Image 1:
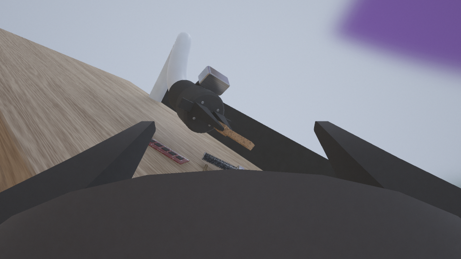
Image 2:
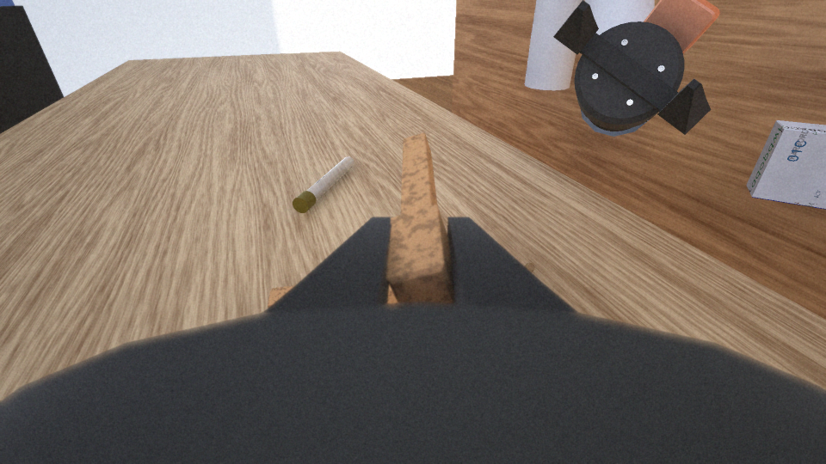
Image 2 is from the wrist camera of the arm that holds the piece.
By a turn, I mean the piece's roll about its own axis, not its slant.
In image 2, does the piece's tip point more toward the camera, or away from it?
away

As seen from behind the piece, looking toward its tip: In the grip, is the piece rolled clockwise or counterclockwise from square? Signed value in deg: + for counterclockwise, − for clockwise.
+18

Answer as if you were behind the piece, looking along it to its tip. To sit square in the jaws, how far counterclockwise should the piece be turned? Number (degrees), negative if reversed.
-18

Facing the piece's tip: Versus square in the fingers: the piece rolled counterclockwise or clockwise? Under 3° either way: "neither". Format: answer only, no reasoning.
clockwise

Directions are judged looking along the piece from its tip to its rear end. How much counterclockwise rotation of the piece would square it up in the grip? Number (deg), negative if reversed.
+18
